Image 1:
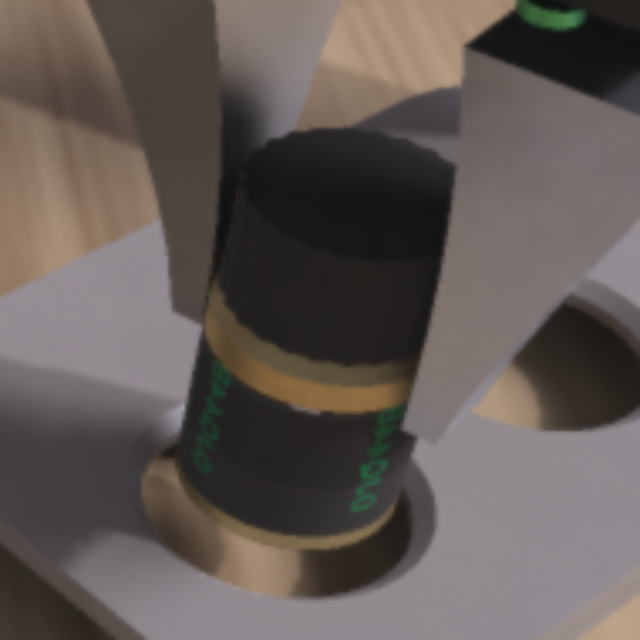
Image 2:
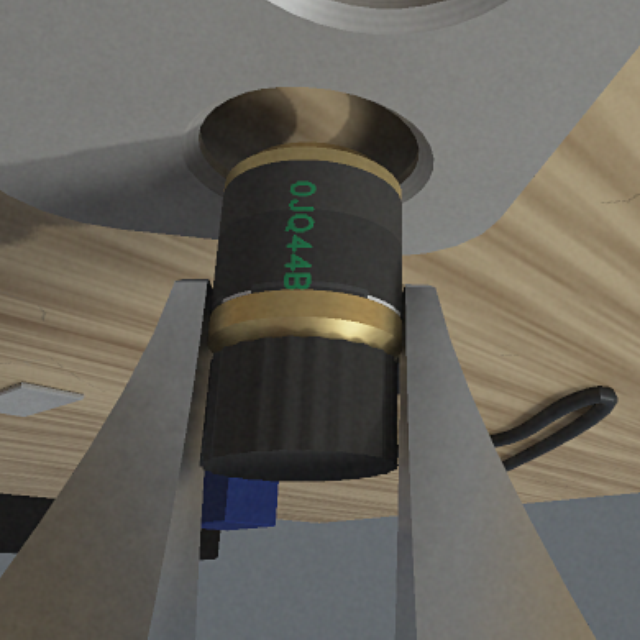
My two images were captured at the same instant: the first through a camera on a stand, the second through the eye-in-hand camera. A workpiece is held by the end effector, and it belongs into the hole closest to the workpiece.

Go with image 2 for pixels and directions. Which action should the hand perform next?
It's lined up and straight, so push it straight in.
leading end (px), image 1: (282, 486)
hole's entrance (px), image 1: (279, 490)
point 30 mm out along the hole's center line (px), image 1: (337, 265)
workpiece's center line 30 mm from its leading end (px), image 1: (343, 258)
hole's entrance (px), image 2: (310, 163)
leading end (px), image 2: (315, 181)
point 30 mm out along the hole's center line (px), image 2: (296, 381)
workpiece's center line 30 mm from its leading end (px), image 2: (304, 401)
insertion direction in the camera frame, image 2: [-0.01, -0.90, 0.43]
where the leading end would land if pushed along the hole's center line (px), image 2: (316, 169)
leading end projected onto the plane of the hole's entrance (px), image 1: (278, 499)
